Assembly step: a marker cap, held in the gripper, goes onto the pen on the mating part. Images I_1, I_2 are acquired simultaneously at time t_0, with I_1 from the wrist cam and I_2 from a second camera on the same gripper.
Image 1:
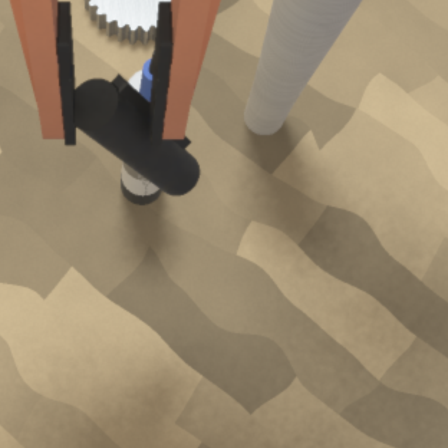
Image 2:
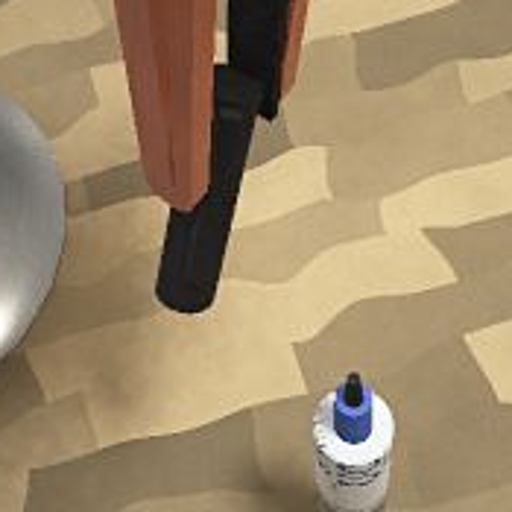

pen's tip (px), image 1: (157, 53)
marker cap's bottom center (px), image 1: (178, 174)
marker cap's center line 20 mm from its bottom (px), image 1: (144, 146)
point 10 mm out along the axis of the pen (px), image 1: (159, 34)
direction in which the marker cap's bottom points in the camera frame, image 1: [0.43, 0.34, 0.84]
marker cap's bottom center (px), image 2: (184, 293)
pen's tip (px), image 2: (353, 378)
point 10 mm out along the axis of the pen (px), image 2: (353, 355)
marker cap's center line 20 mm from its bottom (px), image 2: (202, 207)
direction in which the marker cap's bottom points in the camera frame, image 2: [-0.16, 0.80, 0.58]
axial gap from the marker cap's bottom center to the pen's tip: 2.3 mm
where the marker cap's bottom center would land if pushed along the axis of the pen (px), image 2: (186, 299)
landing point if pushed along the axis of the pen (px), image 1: (178, 177)
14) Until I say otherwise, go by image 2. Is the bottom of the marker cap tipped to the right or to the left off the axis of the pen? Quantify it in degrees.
17° left
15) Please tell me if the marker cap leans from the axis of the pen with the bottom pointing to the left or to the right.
left
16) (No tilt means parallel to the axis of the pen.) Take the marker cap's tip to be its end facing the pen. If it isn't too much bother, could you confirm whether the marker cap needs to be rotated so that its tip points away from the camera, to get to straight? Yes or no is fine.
Yes
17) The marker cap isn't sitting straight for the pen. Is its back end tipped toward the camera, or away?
Away
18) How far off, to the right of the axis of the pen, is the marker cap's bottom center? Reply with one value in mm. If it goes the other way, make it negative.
-26.6
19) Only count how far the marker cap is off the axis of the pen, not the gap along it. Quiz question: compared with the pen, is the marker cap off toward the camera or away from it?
Away from it
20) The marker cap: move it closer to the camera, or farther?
Closer
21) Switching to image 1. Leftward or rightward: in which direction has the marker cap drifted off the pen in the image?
Rightward
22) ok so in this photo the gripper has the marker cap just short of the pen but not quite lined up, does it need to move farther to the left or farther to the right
farther to the left
